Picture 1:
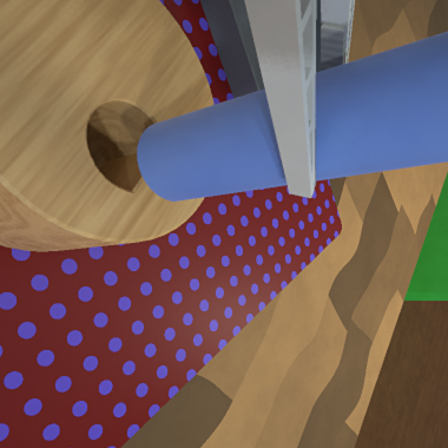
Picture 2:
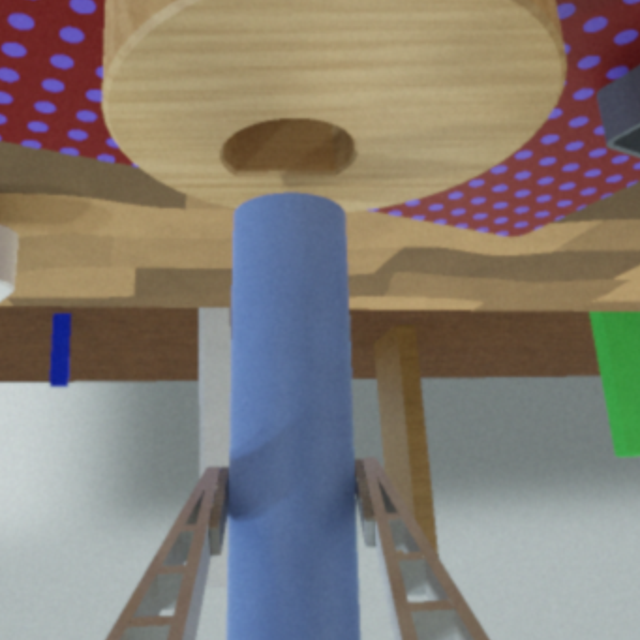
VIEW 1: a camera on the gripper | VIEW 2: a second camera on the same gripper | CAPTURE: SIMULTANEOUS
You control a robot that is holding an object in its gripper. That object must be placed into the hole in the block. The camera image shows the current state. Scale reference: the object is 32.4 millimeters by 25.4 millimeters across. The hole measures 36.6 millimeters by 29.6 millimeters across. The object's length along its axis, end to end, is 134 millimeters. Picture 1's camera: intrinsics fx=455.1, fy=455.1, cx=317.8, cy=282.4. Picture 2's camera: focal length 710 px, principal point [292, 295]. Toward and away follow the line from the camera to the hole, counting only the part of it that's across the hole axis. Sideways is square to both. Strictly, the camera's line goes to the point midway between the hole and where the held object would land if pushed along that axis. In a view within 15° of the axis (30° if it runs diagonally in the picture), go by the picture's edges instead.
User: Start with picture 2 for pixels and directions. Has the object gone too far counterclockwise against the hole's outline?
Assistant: Yes

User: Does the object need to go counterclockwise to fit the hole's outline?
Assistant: No

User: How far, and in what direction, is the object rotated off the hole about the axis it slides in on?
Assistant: 6 degrees counterclockwise

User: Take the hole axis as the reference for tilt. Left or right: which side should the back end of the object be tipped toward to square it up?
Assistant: Right

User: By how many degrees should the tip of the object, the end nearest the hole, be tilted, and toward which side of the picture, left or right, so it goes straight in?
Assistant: 2° to the left

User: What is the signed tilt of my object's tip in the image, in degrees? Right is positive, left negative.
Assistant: 2°

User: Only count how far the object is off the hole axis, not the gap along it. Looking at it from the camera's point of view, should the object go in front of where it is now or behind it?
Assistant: front

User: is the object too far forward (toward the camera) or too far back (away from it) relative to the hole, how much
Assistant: too far back, 12 mm

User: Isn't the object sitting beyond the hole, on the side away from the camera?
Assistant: Yes
